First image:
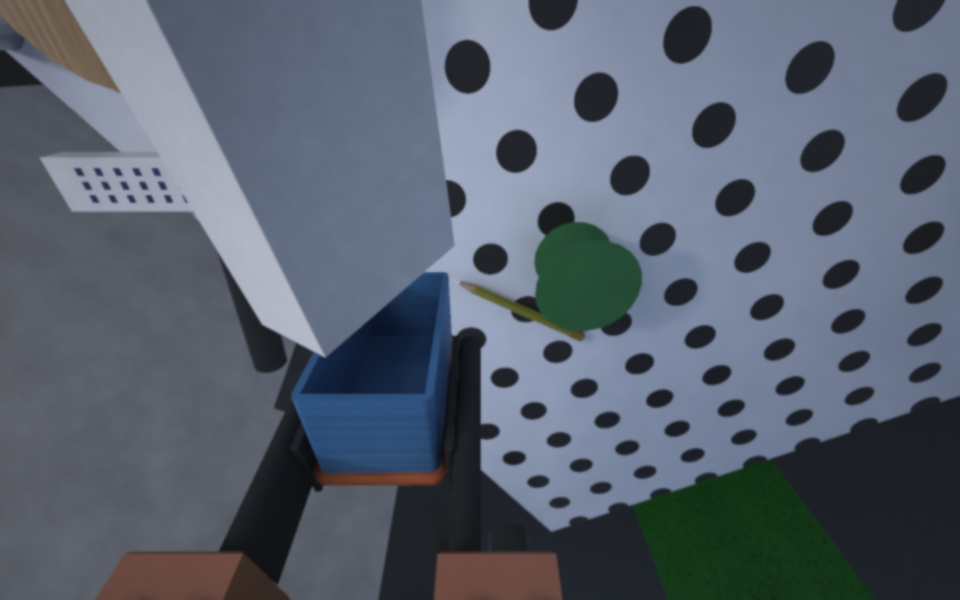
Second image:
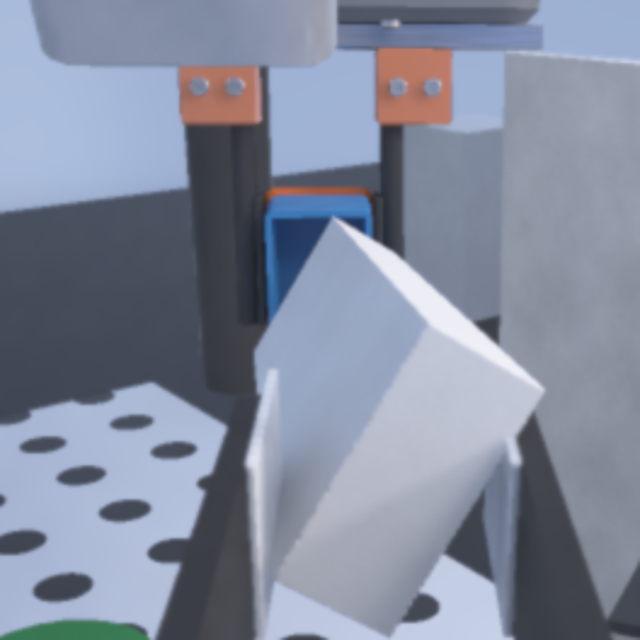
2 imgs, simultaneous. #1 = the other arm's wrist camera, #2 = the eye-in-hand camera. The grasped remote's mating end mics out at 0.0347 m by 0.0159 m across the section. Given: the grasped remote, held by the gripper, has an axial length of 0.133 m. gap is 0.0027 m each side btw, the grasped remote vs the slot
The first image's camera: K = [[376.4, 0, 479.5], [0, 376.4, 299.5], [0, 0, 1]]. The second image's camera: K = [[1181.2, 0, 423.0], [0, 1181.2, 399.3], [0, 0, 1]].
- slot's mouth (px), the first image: x=386, y=322
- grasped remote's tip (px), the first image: x=368, y=281
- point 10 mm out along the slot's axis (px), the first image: x=379, y=282
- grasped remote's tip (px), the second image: x=324, y=302
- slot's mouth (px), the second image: x=320, y=303
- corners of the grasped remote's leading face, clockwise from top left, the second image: x=333, y=216, x=394, y=253, x=315, y=386, x=254, y=351
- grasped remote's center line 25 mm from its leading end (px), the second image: x=333, y=322
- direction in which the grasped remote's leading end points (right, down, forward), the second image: [-0.15, -0.24, 0.96]
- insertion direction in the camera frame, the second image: [-0.08, -0.33, 0.94]
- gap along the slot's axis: 12 mm
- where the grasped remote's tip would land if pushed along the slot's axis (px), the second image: x=324, y=289
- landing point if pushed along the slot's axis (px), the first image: x=378, y=331
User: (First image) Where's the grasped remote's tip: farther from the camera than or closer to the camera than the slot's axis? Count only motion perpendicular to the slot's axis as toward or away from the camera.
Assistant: closer
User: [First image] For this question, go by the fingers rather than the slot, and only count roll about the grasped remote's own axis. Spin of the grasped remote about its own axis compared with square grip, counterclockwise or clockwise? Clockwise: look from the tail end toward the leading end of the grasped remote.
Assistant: clockwise
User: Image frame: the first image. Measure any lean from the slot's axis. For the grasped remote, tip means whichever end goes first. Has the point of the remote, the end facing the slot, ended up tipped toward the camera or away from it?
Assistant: Away from it
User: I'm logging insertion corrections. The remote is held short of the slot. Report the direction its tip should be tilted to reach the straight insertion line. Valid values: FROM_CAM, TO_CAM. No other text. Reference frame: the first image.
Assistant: TO_CAM
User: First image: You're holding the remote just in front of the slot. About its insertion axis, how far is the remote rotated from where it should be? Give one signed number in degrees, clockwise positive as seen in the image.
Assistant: +32°
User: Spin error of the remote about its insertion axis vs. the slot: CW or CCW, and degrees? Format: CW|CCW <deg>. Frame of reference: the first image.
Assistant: CW 32
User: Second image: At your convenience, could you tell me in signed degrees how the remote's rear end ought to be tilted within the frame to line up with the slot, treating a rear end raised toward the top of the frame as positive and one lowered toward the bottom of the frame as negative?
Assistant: -5°
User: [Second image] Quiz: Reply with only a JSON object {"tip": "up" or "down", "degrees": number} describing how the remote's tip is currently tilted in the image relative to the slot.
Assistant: {"tip": "down", "degrees": 5}
